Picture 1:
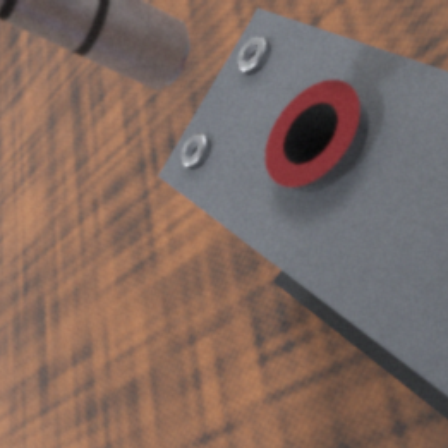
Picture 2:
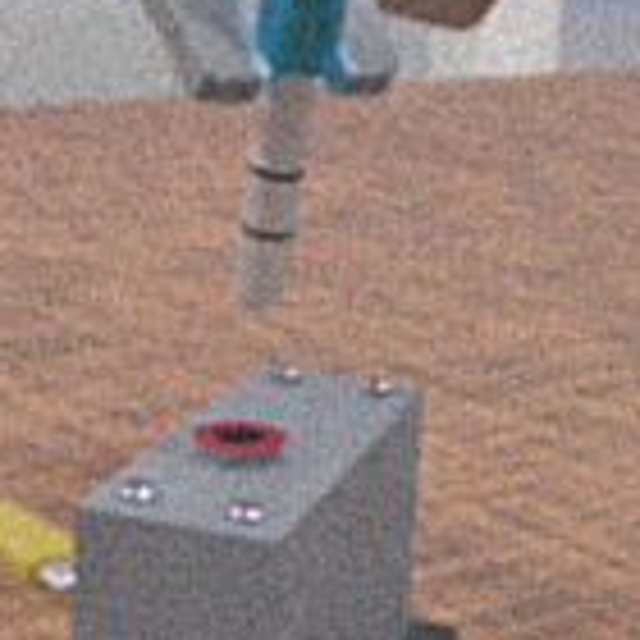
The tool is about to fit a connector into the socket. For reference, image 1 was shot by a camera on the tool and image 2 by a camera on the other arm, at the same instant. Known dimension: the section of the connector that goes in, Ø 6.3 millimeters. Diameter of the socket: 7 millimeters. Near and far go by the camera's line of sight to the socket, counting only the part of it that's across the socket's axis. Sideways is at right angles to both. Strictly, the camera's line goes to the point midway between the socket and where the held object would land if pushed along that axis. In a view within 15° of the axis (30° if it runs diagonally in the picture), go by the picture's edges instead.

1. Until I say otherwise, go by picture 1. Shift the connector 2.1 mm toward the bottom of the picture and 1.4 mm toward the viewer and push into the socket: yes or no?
No. That move goes the wrong way. Swing the connector's tail end 9 degrees toward the top of the picture and 7 degrees toward the viewer, pivoting on its tip. Shift the connector 2.1 mm toward the top of the picture and 1.4 mm toward the viewer. Then guide it straight in.
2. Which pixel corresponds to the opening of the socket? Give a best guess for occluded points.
[309, 133]
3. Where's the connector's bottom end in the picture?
[176, 60]
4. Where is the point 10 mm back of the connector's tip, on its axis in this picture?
[83, 14]
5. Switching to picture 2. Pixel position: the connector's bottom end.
[256, 299]
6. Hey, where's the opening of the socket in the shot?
[239, 435]
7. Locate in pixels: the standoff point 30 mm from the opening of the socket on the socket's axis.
[250, 198]
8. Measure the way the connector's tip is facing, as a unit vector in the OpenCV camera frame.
[-0.11, 0.92, 0.38]
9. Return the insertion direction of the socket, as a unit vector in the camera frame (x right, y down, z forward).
[-0.03, 0.98, 0.21]
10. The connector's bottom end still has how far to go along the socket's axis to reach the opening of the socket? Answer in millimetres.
18.1 mm
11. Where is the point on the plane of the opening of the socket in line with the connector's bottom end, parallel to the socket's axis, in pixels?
[250, 442]
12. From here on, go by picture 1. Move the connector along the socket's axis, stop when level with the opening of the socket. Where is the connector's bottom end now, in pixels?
[290, 145]
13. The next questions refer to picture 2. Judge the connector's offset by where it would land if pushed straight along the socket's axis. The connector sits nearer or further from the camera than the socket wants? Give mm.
Nearer, 2.2 mm.
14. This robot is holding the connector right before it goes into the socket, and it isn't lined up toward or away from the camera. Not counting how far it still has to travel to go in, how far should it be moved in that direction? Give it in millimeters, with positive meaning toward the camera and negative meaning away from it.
-2.2 mm
